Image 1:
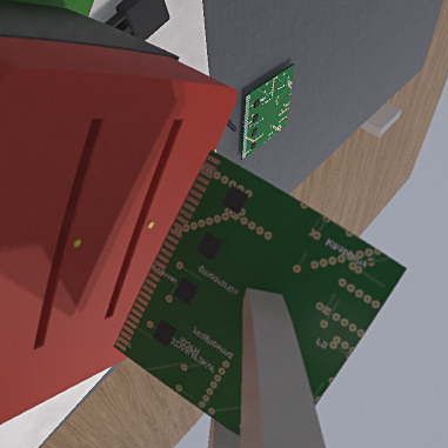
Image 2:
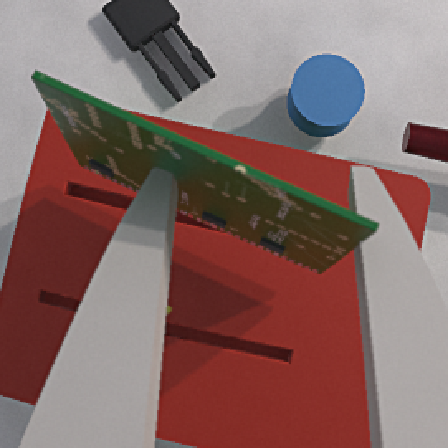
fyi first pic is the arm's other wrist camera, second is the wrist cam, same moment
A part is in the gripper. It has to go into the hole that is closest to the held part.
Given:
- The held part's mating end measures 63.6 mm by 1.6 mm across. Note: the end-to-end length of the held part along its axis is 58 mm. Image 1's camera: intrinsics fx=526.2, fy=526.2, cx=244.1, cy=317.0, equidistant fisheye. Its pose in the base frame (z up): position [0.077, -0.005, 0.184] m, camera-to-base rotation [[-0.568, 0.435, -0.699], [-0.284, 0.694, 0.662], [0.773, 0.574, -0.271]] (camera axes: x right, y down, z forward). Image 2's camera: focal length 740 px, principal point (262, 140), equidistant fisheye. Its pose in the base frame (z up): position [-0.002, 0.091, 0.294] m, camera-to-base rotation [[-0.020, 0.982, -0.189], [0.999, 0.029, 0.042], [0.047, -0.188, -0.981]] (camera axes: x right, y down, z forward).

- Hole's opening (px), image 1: (139, 227)
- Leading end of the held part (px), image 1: (158, 253)
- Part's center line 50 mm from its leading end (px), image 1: (312, 355)
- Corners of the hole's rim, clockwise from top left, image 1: (175, 119), (182, 119), (112, 315), (105, 318)
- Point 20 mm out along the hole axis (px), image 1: (191, 265)
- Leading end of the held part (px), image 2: (199, 217)
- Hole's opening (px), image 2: (188, 218)
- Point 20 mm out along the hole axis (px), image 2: (183, 210)
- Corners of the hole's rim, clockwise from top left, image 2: (67, 182), (316, 240), (313, 253), (64, 194)
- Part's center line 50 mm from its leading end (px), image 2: (200, 161)
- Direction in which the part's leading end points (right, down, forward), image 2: [-0.09, 0.30, 0.95]
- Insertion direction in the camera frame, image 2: [-0.05, 0.19, 0.98]
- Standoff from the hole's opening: 9.1 mm
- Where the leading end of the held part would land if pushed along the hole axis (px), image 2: (200, 221)
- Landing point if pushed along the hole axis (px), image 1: (135, 236)

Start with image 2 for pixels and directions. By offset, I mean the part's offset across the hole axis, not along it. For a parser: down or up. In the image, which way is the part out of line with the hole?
down

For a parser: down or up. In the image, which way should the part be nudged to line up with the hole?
up

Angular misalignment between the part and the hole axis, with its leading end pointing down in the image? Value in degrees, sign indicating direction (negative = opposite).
6

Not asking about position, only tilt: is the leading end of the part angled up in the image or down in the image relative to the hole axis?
Down

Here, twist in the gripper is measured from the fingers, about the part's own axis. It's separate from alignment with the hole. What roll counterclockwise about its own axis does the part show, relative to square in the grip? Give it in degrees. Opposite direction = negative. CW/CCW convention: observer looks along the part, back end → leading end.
-23

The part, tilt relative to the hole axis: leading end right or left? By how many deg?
Left, 2°

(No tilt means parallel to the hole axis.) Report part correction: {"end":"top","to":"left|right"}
{"end":"top","to":"left"}

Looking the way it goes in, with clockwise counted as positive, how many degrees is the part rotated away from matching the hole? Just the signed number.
+11

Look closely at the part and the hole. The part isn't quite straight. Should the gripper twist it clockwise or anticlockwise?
anticlockwise
